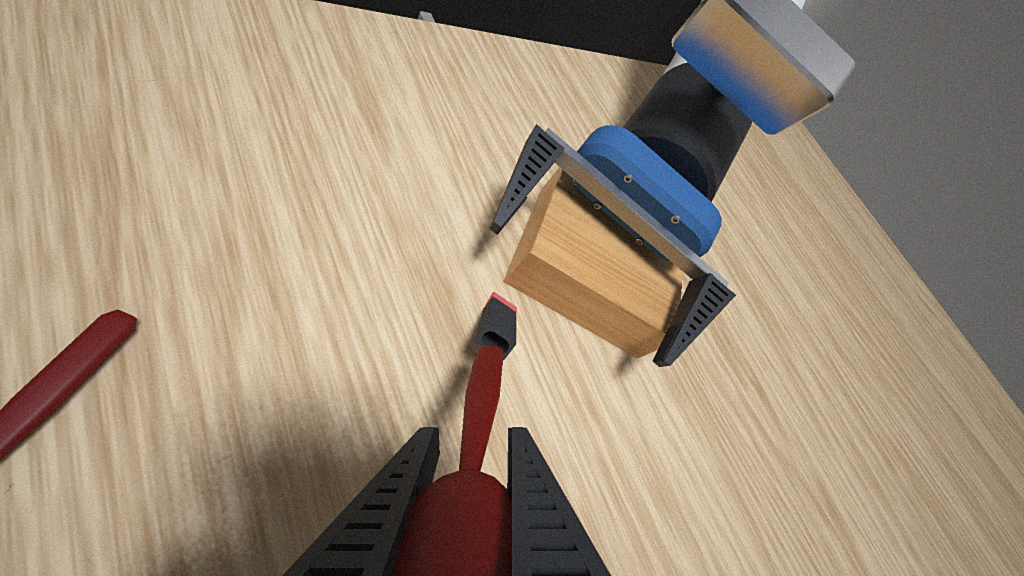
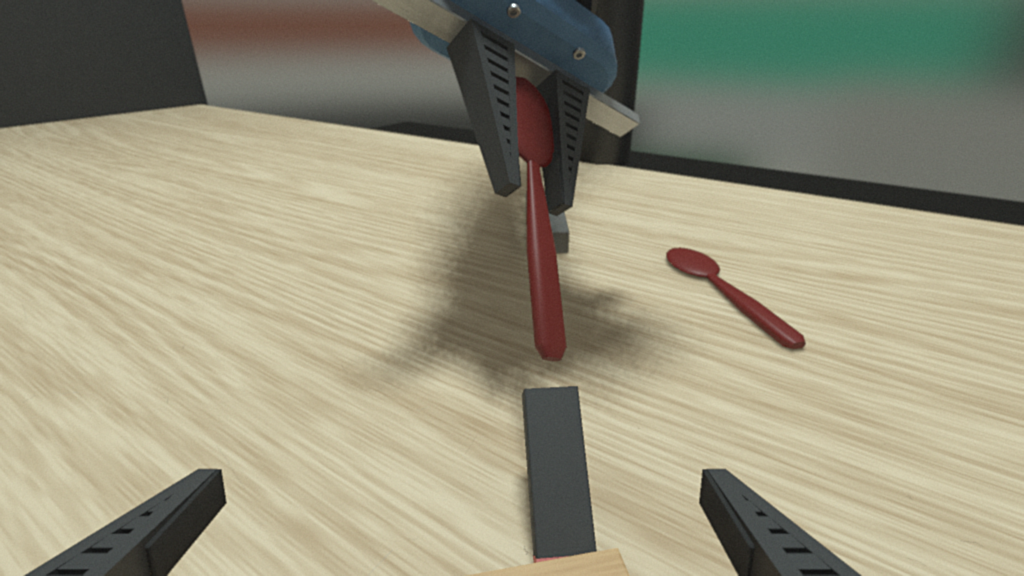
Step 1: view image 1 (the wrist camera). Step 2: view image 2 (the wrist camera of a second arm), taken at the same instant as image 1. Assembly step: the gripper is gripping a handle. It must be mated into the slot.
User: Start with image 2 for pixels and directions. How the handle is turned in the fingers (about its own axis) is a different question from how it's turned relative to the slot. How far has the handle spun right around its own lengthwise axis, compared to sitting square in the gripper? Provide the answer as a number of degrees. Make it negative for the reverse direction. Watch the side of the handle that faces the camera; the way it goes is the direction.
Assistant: 0
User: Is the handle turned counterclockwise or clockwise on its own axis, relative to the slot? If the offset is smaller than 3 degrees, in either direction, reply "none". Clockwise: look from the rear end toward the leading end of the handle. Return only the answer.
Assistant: counterclockwise
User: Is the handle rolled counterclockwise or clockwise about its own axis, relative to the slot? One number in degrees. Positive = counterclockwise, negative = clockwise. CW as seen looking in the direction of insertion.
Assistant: 36
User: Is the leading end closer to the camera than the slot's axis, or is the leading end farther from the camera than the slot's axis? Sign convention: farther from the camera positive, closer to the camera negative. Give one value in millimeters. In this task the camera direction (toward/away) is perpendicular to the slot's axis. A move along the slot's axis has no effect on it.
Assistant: 0.6
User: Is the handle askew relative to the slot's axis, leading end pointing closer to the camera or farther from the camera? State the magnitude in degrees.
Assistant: closer, 1 degree
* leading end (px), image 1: (490, 349)
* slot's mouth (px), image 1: (495, 342)
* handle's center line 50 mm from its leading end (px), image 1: (478, 418)
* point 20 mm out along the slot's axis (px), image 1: (493, 361)
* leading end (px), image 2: (552, 359)
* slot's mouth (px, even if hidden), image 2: (549, 390)
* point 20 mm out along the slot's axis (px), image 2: (543, 327)
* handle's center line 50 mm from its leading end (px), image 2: (538, 220)
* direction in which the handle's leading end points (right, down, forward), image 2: [0.07, 0.92, -0.39]
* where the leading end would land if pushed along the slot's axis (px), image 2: (555, 390)
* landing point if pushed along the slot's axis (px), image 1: (491, 340)
